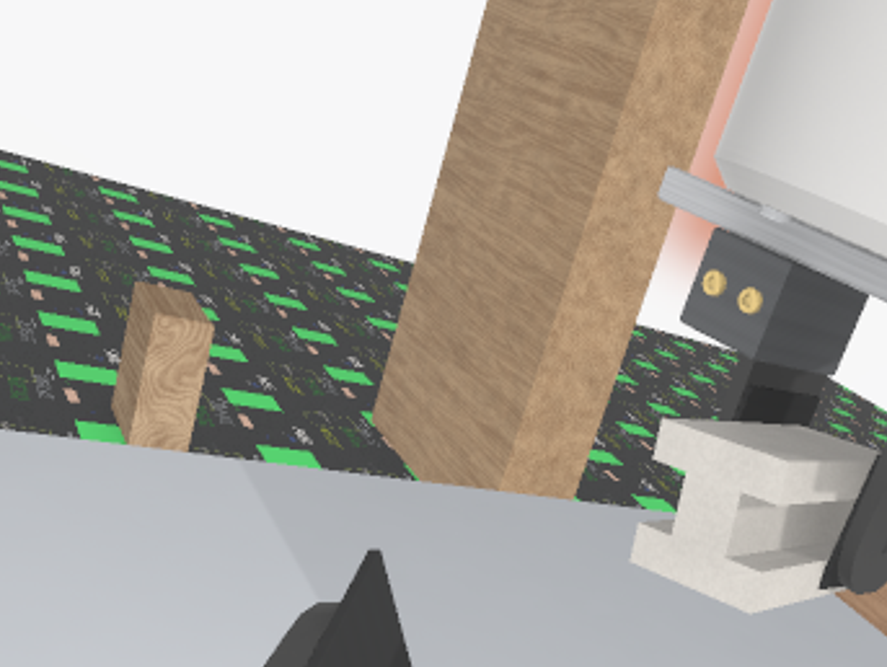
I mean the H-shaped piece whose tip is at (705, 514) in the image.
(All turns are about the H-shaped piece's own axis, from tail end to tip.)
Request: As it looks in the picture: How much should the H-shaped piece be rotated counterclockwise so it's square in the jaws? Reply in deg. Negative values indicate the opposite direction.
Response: -9

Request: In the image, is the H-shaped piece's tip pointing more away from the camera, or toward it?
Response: toward

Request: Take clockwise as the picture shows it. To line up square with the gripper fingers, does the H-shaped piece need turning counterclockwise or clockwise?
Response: clockwise
